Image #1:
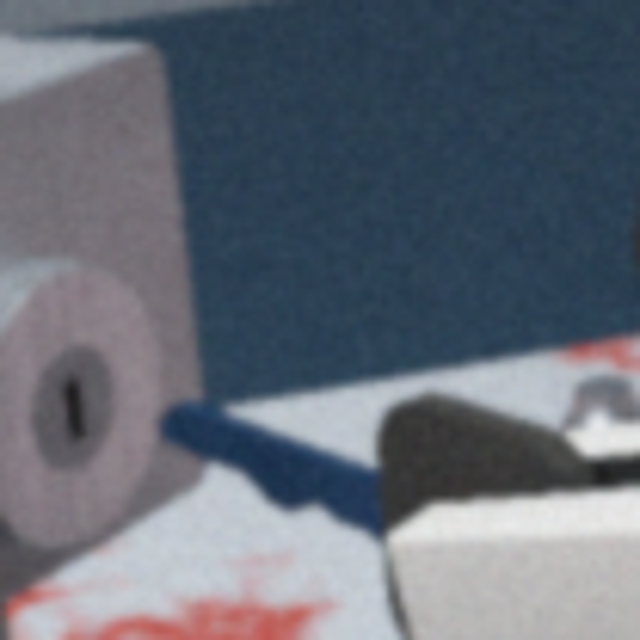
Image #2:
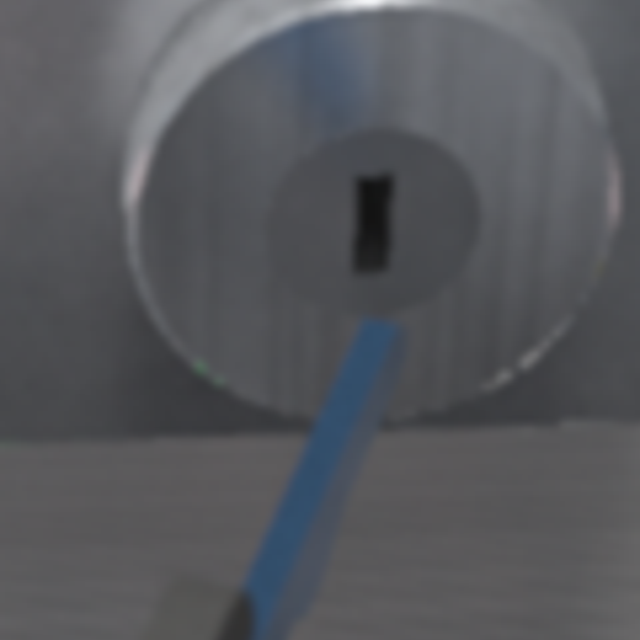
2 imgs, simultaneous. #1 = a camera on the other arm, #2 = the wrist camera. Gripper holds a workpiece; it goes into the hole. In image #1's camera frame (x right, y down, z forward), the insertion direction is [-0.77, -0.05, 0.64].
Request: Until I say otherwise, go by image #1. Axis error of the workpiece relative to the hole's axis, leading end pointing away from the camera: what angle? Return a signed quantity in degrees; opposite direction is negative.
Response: 17

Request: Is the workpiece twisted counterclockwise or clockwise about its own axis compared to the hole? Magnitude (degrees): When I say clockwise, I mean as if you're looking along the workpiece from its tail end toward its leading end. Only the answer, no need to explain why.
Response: Clockwise, 2°

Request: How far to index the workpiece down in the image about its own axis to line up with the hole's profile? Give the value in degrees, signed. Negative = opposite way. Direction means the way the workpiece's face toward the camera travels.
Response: 2

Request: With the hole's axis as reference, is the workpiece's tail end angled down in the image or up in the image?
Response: Down

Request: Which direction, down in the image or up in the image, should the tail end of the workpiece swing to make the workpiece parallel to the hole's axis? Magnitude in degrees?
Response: Up, 7°
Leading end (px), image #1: (167, 425)
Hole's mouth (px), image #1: (74, 408)
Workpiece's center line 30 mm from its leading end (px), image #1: (373, 508)
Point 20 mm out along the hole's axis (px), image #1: (245, 439)
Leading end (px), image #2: (390, 340)
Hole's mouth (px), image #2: (372, 224)
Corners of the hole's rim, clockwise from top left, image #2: (355, 174), (394, 173), (389, 272), (351, 274)
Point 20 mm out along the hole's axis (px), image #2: (405, 439)
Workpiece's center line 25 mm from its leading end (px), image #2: (264, 627)
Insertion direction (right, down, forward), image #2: [-0.01, -0.71, 0.71]
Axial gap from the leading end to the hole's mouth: 11.2 mm
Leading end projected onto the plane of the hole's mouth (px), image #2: (372, 224)
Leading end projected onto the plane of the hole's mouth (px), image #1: (74, 408)

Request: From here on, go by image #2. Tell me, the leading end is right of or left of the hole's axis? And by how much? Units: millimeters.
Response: 0.0 mm
